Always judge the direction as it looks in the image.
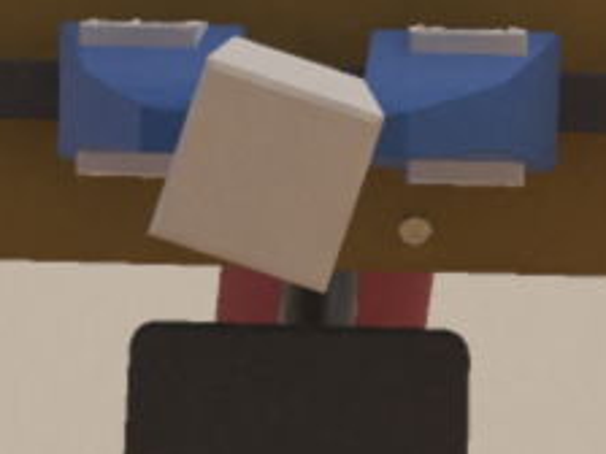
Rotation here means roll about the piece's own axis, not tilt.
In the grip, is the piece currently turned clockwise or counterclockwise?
clockwise
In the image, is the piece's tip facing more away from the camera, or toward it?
toward
